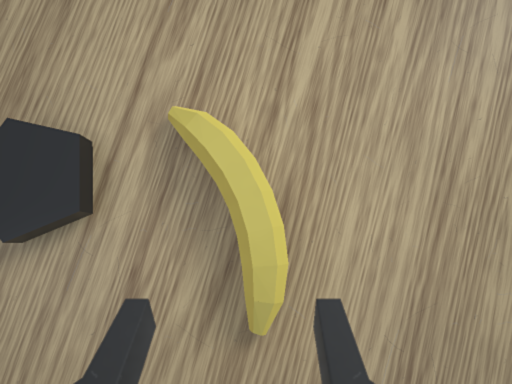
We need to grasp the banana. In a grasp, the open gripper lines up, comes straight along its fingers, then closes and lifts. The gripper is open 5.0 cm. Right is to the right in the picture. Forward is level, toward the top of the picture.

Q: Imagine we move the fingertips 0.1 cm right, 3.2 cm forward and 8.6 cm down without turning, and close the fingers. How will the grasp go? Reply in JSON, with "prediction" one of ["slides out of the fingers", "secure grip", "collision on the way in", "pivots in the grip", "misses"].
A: {"prediction": "secure grip"}

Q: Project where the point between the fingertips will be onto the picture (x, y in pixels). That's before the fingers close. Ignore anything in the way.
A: (249, 225)

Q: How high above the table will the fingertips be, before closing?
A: 1.1 cm

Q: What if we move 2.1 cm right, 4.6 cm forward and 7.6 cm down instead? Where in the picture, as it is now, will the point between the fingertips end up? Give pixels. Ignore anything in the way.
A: (285, 197)

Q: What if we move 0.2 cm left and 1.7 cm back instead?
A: (224, 372)

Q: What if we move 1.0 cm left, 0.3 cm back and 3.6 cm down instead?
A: (218, 303)
